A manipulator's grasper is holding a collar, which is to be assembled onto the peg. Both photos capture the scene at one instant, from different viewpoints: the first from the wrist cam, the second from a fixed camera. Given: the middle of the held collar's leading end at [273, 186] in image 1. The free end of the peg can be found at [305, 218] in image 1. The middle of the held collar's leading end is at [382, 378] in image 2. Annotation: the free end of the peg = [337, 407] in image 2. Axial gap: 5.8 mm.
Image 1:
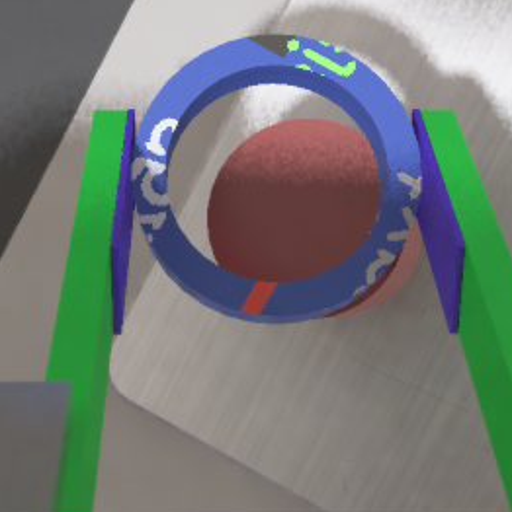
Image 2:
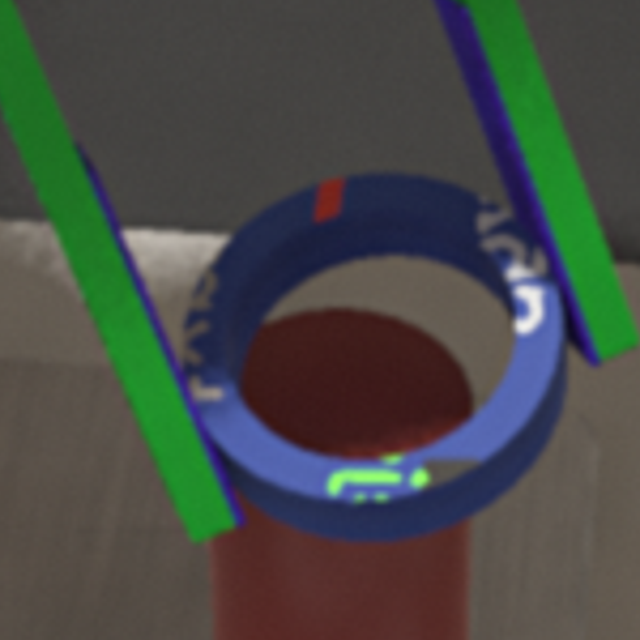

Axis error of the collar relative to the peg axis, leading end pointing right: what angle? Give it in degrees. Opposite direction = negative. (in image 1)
-11
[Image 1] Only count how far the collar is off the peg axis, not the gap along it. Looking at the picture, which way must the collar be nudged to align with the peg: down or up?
Down
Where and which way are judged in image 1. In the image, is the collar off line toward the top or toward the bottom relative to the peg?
Toward the top
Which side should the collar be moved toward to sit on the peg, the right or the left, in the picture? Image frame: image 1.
right
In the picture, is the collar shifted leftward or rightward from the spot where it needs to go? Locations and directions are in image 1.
It's shifted leftward.
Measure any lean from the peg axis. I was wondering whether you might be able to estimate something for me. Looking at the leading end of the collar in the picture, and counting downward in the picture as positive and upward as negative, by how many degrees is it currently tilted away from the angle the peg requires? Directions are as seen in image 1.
+8°
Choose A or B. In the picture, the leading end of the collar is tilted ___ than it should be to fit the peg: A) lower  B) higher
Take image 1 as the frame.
A
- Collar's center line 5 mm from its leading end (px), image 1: [275, 176]
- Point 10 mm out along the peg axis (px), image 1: [294, 213]
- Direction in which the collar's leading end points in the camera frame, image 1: [0.00, 0.24, 0.97]
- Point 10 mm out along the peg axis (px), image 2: [335, 326]
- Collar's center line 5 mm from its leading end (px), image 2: [374, 347]
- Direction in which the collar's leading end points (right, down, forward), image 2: [0.10, 0.50, 0.86]
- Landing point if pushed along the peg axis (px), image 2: [383, 425]
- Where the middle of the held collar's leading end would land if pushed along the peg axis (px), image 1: [281, 190]
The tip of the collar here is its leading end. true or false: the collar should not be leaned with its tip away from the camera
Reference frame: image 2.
true
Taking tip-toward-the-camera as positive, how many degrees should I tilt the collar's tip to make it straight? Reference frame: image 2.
11 degrees
